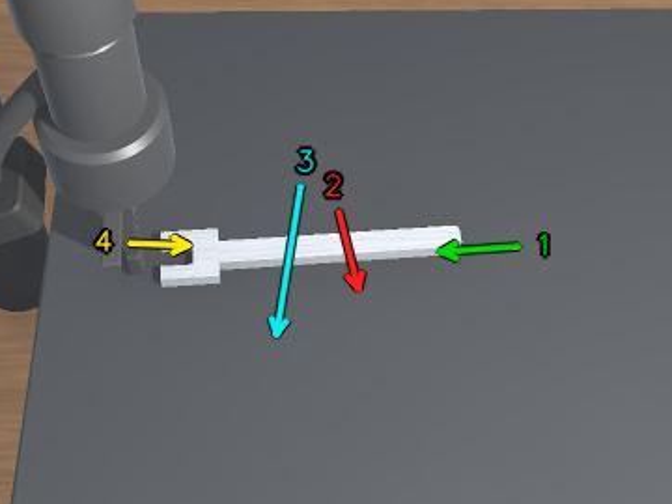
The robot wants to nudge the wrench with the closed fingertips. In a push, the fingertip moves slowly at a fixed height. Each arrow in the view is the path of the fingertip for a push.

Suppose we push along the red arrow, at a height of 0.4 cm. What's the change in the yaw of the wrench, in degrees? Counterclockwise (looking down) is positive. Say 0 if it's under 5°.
-29

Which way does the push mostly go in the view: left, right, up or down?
down
